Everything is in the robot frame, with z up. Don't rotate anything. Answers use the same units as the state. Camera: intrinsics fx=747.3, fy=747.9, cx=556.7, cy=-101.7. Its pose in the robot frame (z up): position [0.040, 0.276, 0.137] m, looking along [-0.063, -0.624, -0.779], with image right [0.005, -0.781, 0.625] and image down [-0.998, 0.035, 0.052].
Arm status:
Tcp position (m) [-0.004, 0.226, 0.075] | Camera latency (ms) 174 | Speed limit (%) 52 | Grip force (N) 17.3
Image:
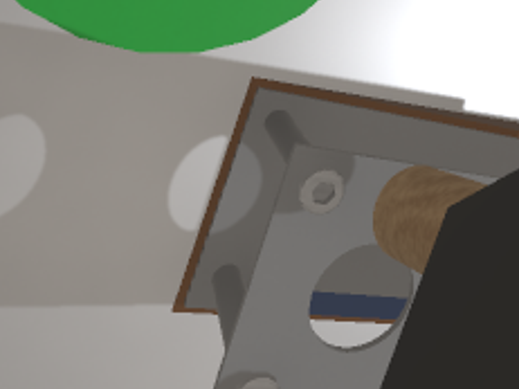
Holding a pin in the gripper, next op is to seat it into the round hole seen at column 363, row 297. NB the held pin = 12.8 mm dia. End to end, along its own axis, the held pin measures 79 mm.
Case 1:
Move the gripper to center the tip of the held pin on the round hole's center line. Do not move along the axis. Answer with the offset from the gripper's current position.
[-0.015, 0.005, 0.000]

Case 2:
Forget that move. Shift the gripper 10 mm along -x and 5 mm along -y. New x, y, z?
[-0.014, 0.221, 0.075]
